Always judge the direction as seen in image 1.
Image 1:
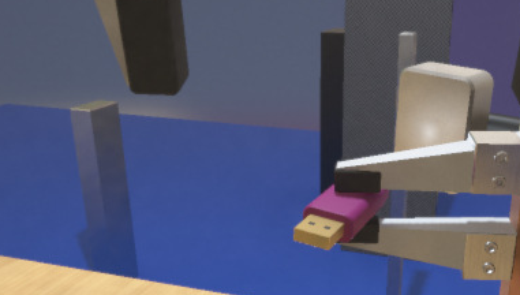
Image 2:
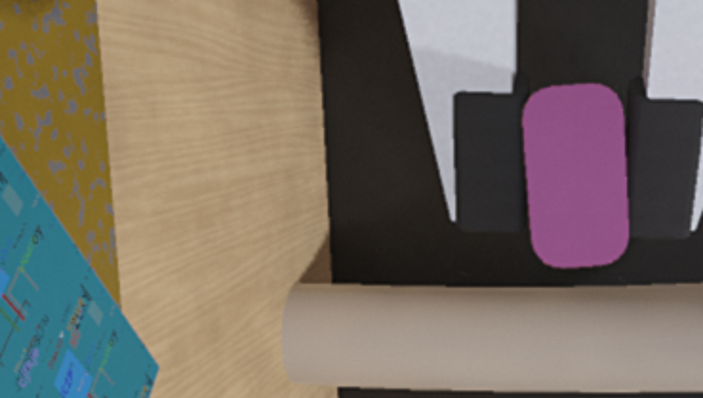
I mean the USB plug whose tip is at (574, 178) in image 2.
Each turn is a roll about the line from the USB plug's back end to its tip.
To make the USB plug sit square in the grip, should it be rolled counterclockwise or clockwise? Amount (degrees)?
Counterclockwise, 6°
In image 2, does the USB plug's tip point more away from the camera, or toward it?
Away
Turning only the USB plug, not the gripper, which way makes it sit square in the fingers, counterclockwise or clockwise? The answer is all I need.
Counterclockwise
